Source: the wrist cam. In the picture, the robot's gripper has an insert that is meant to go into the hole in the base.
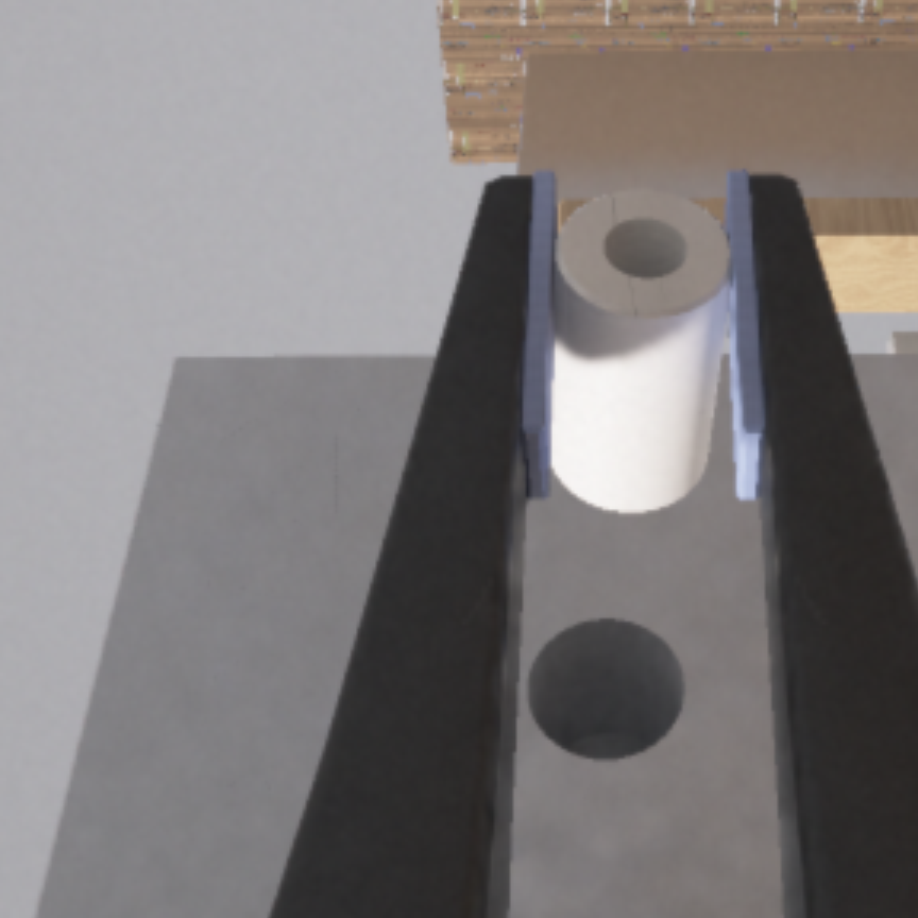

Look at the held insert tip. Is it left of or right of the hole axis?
right
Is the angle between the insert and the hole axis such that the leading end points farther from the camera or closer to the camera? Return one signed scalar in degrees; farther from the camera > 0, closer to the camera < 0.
0
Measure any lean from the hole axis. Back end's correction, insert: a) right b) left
b
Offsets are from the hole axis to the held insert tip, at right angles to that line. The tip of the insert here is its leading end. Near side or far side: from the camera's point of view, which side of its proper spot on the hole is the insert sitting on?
Near side
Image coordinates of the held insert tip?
(628, 445)
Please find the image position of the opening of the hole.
(606, 687)
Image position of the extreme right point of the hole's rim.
(684, 685)
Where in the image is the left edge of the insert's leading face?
(548, 444)
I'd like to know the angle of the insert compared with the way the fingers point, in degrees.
92°
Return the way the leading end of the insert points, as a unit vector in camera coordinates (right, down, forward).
[-0.04, 0.73, 0.68]
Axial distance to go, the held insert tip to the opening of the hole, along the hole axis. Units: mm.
41 mm
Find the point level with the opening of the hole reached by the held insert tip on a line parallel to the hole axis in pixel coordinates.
(632, 704)
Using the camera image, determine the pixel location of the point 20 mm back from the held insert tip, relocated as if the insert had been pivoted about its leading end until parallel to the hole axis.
(625, 282)
